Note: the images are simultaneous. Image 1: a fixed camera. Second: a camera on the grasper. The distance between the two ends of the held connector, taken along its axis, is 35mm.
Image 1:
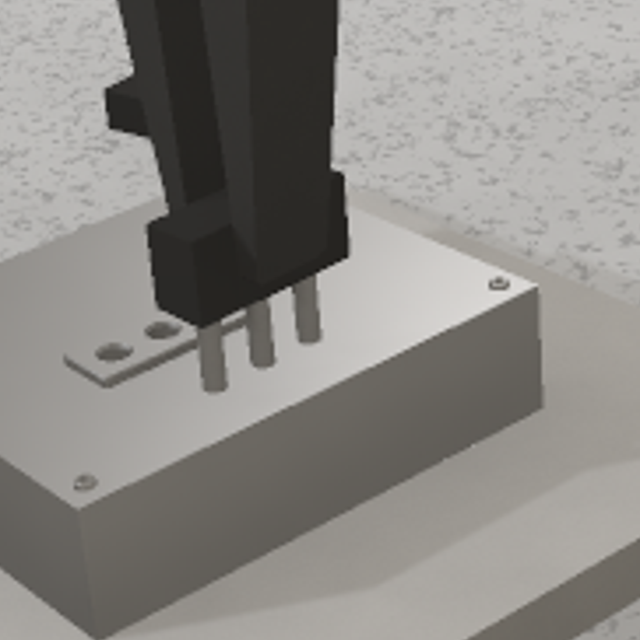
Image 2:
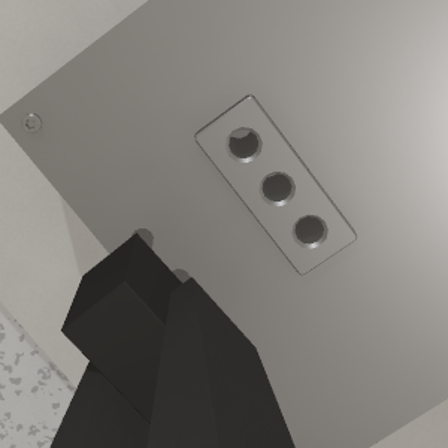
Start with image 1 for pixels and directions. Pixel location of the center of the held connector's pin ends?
(263, 362)

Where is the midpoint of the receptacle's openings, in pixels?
(162, 330)

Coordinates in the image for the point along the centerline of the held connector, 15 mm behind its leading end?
(255, 293)

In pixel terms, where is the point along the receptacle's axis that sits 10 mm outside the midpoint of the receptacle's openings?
(157, 285)

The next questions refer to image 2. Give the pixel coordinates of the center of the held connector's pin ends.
(179, 279)

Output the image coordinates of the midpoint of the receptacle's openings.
(277, 189)

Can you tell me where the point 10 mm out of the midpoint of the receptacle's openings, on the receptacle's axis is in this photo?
(284, 206)

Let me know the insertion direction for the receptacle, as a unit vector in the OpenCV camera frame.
[0.01, -0.18, 0.98]

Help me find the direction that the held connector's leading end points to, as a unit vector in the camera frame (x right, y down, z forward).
[0.01, -0.18, 0.98]

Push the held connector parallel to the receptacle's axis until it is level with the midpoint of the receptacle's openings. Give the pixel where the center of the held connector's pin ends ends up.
(179, 274)

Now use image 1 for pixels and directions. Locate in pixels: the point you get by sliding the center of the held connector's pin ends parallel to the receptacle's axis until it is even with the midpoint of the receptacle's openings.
(264, 372)

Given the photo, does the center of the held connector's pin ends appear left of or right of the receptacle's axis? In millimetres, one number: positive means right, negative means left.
18.6

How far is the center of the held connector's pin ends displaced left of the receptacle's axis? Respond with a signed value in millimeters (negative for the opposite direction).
-18.6

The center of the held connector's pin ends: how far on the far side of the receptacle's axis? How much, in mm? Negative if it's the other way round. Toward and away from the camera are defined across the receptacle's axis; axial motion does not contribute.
-21.7

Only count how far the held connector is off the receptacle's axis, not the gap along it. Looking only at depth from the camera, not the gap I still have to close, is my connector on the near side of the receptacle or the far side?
It's on the near side.

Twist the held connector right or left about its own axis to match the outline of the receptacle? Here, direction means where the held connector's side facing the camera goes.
Left

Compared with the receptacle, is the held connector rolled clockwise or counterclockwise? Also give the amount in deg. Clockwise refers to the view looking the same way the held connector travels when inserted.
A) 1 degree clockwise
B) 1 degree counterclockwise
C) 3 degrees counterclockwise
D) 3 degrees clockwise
C
